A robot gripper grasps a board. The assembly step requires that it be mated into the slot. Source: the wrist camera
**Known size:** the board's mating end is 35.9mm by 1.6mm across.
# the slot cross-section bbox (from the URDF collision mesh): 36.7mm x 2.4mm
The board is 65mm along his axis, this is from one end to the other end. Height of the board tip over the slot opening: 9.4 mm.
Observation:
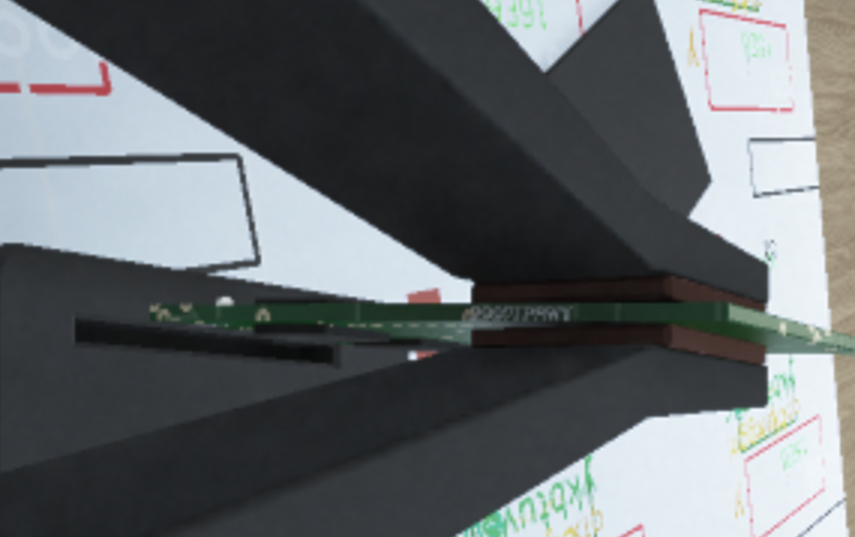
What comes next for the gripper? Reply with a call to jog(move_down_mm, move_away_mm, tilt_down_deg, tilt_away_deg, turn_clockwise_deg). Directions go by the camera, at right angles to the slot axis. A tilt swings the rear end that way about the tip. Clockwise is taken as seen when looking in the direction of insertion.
jog(1.4, 0.1, -2, 1, -1)

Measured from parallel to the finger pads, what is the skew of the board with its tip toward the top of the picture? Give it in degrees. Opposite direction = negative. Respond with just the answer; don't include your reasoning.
+2
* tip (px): (286, 330)
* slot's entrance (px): (223, 343)
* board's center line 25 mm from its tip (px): (469, 330)
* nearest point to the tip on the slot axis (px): (288, 342)
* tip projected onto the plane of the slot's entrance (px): (221, 332)
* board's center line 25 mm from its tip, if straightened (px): (473, 324)
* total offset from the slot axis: 1.4 mm
